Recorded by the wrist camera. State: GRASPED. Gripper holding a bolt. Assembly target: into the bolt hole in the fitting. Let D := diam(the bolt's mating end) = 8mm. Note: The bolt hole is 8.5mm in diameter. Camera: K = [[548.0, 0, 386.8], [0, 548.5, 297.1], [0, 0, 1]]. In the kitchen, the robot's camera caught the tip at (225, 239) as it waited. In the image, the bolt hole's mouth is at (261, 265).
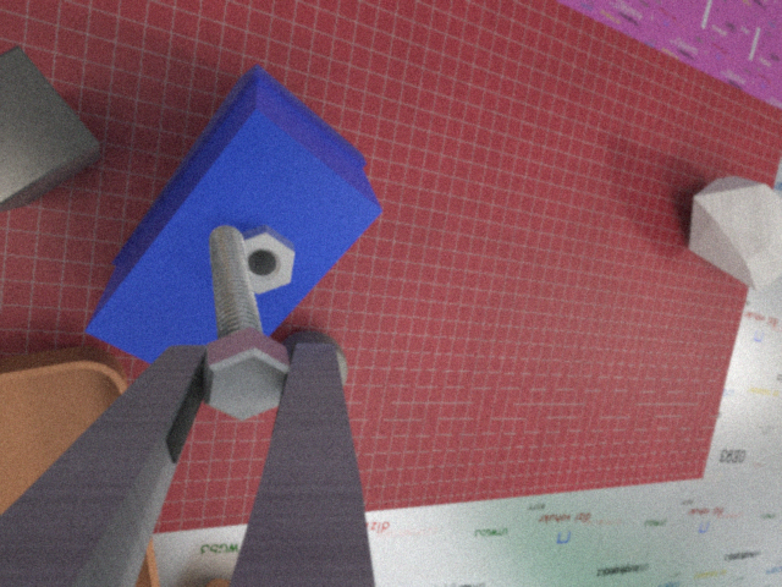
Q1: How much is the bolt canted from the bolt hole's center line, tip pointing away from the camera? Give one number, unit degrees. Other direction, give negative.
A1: 2
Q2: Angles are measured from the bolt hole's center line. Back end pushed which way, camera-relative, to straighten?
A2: Away from the camera.
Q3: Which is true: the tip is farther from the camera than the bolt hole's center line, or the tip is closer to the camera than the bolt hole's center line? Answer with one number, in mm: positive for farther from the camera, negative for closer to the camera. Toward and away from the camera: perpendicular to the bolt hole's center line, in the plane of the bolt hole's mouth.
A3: -17.6
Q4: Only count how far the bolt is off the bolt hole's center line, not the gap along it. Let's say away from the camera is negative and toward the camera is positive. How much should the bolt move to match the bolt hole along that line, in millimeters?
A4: -17.6 mm
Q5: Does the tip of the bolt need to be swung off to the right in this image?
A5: Yes.
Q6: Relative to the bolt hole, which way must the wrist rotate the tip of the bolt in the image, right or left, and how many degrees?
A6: Right, 7 degrees
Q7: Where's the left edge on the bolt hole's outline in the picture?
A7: (246, 264)
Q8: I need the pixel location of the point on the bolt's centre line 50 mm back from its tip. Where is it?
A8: (244, 363)
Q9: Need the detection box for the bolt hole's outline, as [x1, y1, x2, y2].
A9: [246, 252, 276, 277]
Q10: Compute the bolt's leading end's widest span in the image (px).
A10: 33 px
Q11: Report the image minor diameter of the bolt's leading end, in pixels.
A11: 29 px
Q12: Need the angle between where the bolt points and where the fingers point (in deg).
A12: 17°
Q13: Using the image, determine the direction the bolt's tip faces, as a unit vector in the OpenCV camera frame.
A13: [-0.30, -0.49, 0.82]
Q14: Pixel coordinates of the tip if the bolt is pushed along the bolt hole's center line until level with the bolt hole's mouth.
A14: (230, 205)
